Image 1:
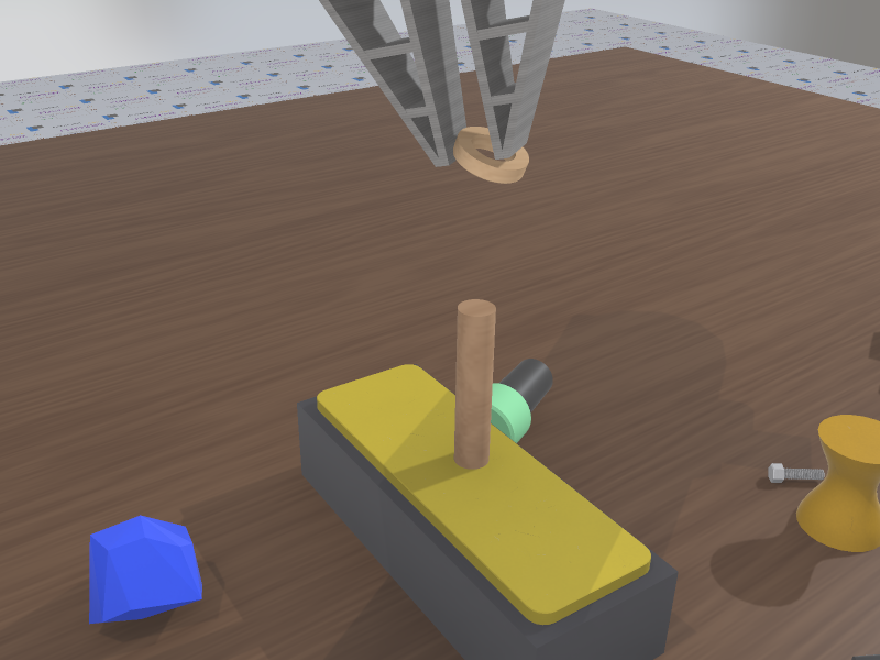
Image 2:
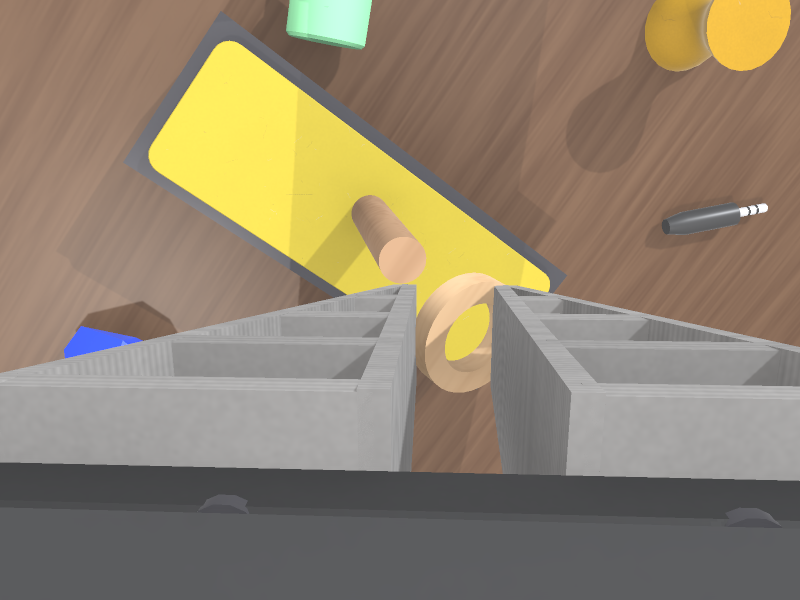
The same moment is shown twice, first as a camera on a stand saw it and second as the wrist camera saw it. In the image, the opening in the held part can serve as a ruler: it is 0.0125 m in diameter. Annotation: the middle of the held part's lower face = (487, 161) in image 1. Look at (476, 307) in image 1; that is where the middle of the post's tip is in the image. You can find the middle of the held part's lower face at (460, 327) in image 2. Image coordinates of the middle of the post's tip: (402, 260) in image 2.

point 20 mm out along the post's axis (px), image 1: (478, 244)
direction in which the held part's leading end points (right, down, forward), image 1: [-0.31, 0.72, 0.62]
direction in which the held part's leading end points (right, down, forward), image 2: [-0.51, -0.37, 0.78]
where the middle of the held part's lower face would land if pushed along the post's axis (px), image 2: (409, 259)
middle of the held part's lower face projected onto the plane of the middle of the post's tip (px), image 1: (482, 308)
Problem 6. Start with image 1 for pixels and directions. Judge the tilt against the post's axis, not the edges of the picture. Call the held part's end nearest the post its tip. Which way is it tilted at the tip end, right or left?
left
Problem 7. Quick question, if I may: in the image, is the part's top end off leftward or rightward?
It is off 18° rightward.
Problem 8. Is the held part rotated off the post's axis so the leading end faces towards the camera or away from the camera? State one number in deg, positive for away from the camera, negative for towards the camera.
11
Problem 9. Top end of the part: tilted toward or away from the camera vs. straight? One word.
toward
